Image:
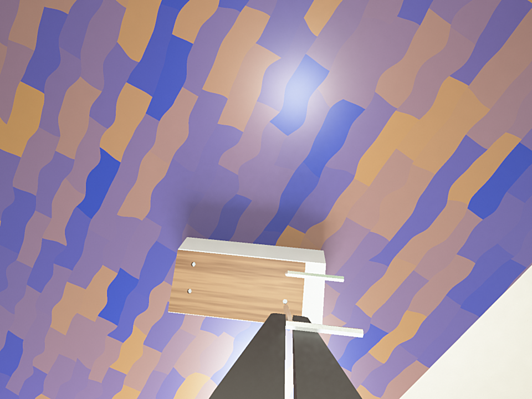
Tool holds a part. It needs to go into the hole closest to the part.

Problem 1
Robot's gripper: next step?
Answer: It's lined up and straight, so push it straight in.

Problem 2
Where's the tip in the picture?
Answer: (285, 306)

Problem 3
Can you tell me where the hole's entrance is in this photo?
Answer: (285, 301)

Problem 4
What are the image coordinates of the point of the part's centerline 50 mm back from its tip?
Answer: (287, 315)

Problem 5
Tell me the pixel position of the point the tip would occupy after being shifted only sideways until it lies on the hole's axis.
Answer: (286, 306)

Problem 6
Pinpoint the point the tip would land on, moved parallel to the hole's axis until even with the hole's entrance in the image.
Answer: (284, 301)

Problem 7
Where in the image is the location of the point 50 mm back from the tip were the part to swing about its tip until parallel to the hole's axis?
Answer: (287, 316)
